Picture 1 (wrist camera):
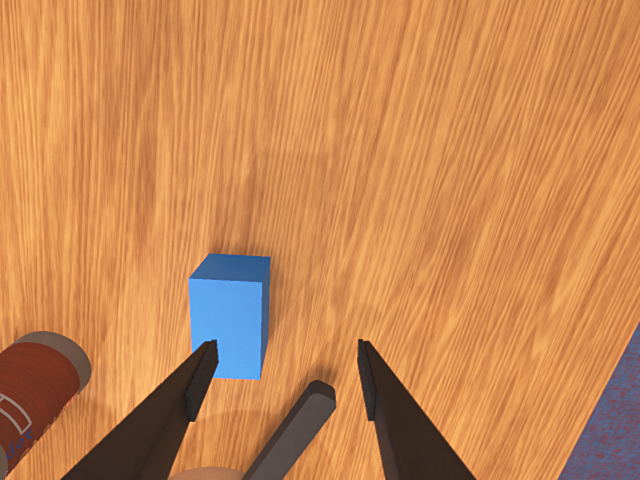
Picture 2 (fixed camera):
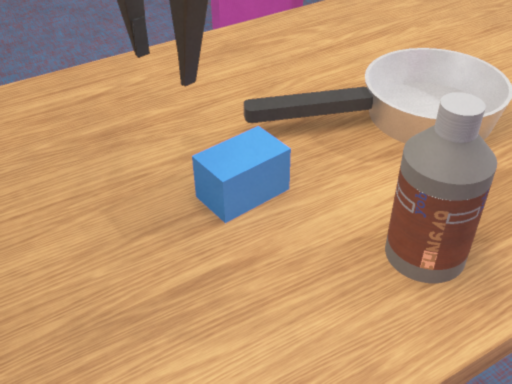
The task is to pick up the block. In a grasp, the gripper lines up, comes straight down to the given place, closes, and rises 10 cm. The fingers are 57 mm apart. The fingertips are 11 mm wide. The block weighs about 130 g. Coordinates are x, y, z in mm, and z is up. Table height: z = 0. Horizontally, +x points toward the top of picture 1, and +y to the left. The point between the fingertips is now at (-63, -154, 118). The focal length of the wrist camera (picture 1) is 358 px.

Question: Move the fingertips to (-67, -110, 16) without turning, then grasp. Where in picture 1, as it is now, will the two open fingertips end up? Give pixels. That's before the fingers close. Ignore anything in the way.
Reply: (190, 266) and (274, 267)

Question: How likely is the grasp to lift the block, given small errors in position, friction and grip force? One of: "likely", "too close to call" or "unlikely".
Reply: likely

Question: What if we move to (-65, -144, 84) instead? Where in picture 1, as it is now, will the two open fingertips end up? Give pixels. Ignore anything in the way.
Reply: (215, 314) and (329, 314)

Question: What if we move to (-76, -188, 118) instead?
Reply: (301, 376) and (435, 376)

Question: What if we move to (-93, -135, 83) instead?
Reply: (203, 360) and (312, 360)

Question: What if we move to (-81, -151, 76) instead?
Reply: (235, 333) and (341, 333)

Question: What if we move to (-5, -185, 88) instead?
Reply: (295, 197) and (423, 198)

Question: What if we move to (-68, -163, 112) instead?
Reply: (242, 353) and (374, 352)

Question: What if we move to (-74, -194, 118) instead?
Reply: (315, 371) and (450, 371)

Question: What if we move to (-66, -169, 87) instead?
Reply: (264, 317) and (379, 317)
